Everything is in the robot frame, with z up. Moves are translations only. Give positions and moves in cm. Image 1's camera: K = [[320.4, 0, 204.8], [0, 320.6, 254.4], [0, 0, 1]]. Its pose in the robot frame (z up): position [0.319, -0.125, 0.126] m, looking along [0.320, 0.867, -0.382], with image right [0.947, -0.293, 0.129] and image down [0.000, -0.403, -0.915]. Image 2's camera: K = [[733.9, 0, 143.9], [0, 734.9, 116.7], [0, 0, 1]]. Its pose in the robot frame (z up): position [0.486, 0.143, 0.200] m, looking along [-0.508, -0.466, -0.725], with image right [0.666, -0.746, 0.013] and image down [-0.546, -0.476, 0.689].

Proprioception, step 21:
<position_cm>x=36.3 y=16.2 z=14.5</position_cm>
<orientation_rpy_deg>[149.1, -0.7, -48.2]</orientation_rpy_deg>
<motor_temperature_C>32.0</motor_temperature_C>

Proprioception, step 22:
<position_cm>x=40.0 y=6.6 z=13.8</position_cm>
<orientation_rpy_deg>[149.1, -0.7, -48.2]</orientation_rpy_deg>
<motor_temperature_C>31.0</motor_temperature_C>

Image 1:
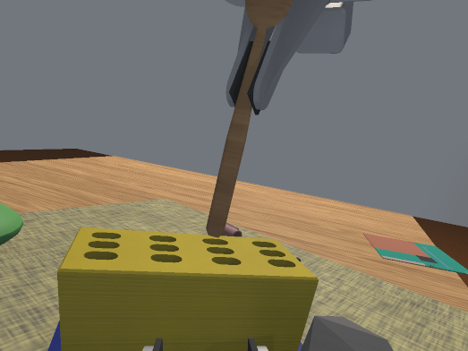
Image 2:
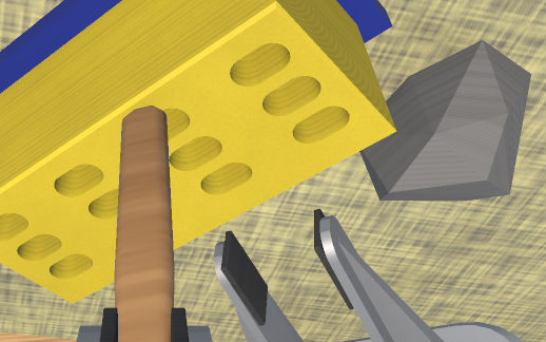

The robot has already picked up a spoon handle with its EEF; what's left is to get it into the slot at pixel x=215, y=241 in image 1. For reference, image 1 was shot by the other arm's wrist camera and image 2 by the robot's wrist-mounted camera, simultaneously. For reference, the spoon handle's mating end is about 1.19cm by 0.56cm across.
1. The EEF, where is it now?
x=40.0 y=6.6 z=13.8

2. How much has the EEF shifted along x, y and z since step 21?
x=3.7 y=-9.6 z=-0.7
